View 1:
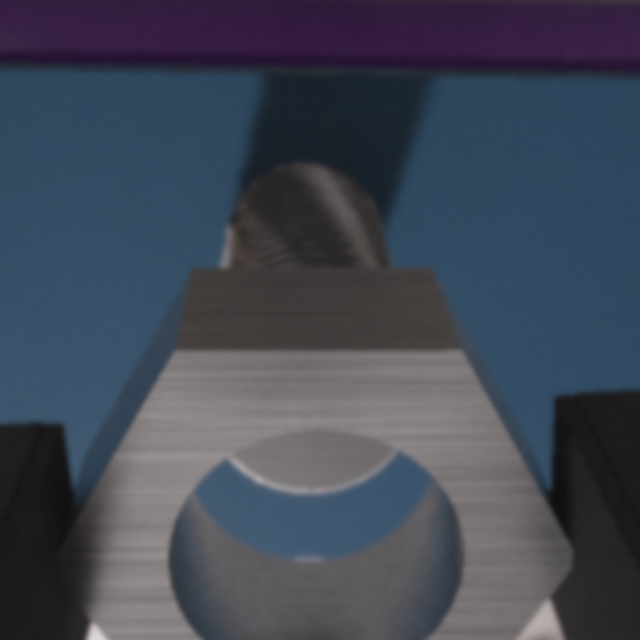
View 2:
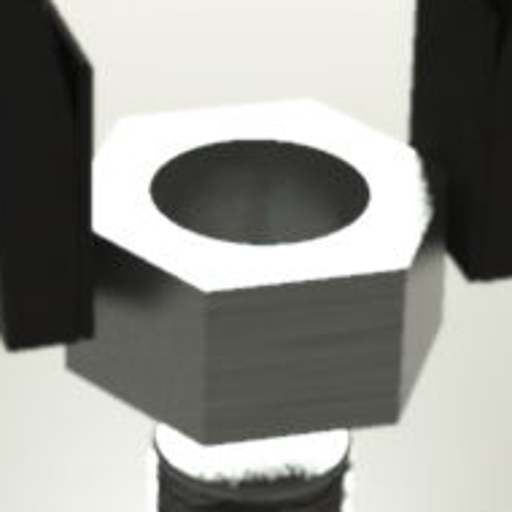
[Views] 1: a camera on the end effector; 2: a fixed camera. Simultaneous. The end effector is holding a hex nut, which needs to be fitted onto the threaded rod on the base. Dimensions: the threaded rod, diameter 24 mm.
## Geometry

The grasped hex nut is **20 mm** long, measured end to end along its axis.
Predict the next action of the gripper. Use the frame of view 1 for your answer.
It's lined up and straight, so guide it straight on.
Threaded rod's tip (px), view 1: (311, 401)
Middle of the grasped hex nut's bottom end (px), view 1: (311, 453)
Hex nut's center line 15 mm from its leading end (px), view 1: (315, 530)
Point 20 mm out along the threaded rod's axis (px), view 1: (315, 491)
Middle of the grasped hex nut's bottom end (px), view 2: (256, 347)
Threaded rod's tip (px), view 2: (252, 435)
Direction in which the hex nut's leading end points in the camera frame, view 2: [-0.05, 0.83, 0.56]
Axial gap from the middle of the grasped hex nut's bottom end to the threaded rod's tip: 11.7 mm
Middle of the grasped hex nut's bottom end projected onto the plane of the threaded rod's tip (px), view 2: (253, 434)
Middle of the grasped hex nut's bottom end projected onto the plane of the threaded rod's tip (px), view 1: (309, 403)
